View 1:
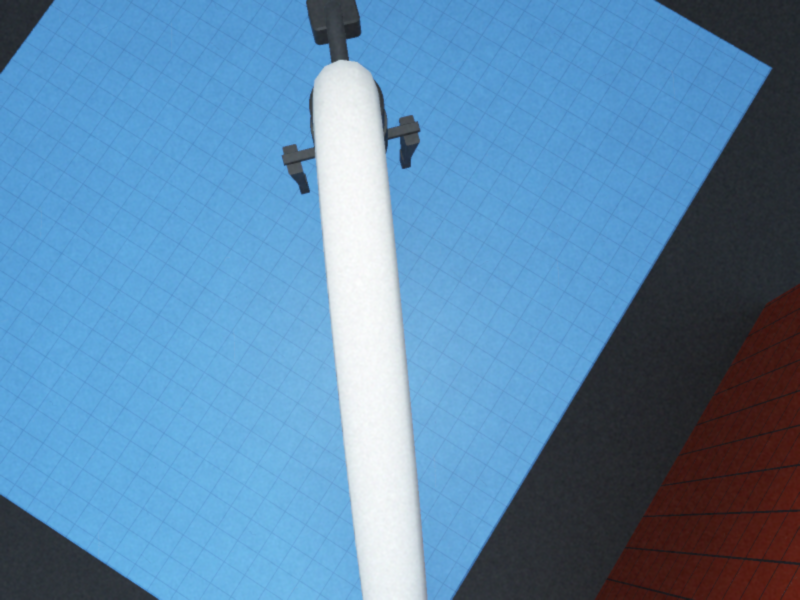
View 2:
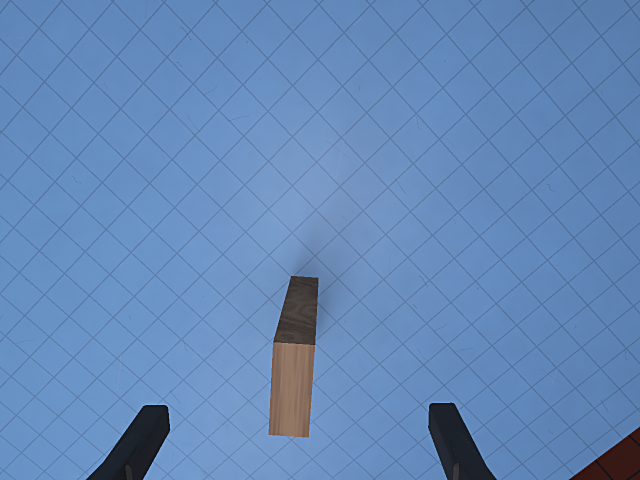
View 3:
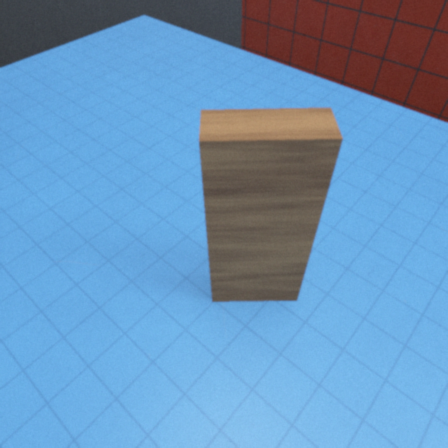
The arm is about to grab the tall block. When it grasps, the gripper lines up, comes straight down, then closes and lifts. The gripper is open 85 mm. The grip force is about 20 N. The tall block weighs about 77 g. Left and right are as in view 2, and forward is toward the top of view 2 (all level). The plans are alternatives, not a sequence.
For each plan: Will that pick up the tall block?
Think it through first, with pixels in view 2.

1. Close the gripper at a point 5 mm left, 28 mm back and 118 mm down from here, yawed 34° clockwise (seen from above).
Open fingertips: (242, 305) and (360, 377)
Their height above the table: 73 mm
Way in: clear.
The fingers overlap it by 45 mm from their tips.
Width at the pads: 29 mm
Once gripped, the pads press on it about 10° from head-on.
Weight: about 77 g
Center of mass: (298, 341), 8 mm horizontally from the middle of where it's gripped
The pads can hold that.
Answer: Yes.

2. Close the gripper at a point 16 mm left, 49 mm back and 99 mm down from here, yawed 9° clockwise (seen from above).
Open fingertips: (208, 380) and (355, 399)
Their height above the table: 92 mm
Way in: clear.
The fingers overlap it by 26 mm from their tips.
Width at the pads: 22 mm
Once gripped, the pads press on it head-on.
Weight: about 77 g
Center of mass: (298, 341), 16 mm horizontally from the middle of where it's gripped
The pads can hold that.
Answer: Yes.
